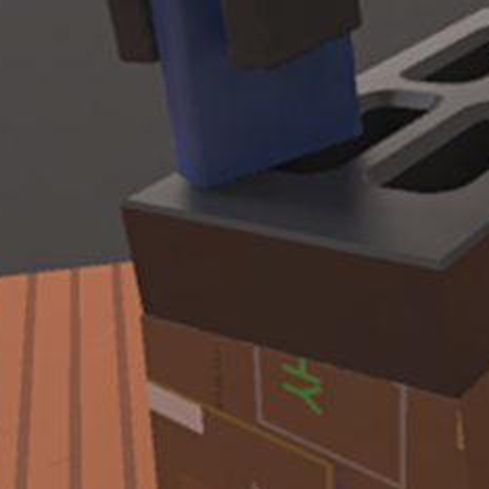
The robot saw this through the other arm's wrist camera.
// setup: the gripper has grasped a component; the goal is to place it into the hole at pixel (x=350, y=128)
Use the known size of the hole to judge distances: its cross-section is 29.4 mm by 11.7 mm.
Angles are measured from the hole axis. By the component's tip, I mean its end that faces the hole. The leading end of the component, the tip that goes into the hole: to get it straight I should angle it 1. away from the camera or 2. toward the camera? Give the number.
2

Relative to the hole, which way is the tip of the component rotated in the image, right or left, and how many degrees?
Left, 1.9 degrees

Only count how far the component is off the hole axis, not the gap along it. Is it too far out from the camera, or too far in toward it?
Too far in toward the camera, 7 mm.

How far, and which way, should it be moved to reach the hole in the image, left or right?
11 mm right

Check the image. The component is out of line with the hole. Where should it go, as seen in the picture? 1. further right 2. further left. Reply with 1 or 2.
1

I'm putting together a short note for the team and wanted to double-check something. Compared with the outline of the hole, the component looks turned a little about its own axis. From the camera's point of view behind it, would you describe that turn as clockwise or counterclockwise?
Clockwise
